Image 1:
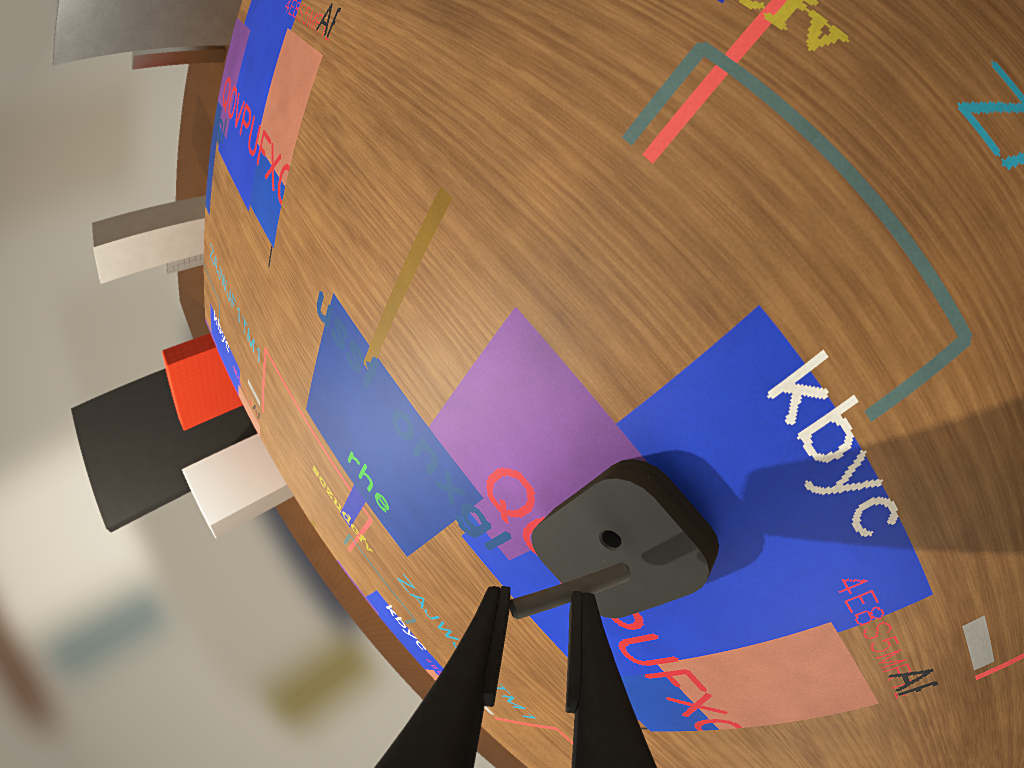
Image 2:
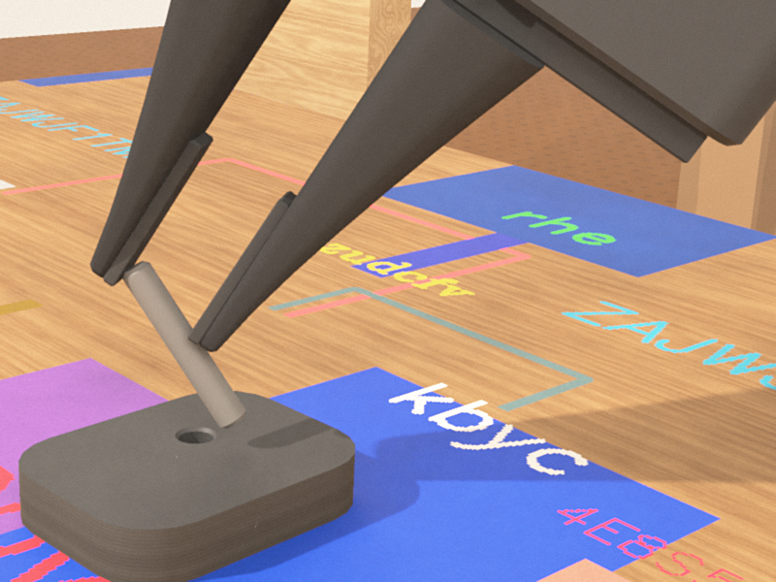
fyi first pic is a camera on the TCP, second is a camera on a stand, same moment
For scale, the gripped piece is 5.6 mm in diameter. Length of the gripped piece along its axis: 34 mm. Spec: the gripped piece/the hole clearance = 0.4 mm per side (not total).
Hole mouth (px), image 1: (610, 540)
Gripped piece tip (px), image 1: (626, 570)
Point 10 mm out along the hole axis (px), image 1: (593, 562)
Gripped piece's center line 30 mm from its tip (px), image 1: (524, 606)
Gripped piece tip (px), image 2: (235, 421)
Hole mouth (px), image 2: (195, 435)
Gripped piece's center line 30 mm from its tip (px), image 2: (144, 284)
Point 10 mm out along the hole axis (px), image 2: (196, 385)
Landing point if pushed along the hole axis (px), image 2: (234, 447)
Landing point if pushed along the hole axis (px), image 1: (634, 559)

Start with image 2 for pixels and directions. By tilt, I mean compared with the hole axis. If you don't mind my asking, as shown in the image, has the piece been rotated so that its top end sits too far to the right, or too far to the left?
Its top end sits 33° too far to the left.

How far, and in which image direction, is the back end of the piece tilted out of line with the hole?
33° to the left

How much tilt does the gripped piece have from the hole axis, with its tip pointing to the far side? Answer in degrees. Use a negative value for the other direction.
-8

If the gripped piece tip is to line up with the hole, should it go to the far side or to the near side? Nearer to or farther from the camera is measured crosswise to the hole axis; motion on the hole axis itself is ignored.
Far side

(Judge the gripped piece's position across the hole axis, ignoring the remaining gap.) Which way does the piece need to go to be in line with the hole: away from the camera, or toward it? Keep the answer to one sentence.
It needs to go away from the camera.

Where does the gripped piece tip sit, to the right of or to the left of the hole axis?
Right
